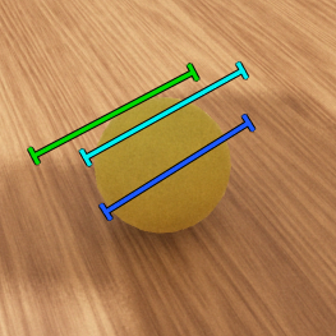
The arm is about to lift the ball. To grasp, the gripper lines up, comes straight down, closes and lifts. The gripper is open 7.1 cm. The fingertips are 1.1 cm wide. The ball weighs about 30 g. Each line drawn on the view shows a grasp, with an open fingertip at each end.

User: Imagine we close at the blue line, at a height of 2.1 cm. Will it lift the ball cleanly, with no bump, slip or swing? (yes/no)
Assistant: yes
